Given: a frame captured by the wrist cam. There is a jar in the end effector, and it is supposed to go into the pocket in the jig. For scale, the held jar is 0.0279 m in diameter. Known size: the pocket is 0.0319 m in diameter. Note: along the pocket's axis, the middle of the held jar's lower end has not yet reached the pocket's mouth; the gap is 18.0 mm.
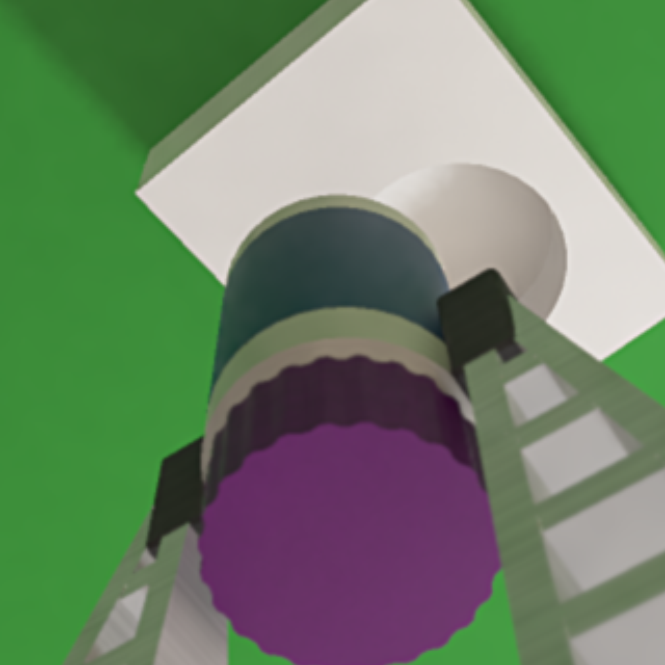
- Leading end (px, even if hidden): (335, 292)
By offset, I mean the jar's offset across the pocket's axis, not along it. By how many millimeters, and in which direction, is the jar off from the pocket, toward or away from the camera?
8.0 mm toward the camera
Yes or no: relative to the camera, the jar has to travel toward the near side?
No
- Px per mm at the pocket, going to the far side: 6.4
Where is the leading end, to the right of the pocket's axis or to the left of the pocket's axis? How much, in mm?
16.1 mm left
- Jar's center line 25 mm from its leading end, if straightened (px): (340, 394)
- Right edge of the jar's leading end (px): (428, 277)
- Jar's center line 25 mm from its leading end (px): (341, 389)
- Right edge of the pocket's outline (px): (567, 252)
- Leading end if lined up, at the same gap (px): (469, 328)
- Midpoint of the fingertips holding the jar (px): (337, 388)
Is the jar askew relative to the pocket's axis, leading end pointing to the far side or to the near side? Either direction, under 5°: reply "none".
none
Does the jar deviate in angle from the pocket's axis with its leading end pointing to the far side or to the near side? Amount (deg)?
1° to the far side
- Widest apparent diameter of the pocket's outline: 227 px
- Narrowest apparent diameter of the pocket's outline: 202 px
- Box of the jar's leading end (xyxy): [241, 204, 429, 375]
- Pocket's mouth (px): (454, 269)
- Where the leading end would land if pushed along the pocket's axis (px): (333, 235)
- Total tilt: 1°
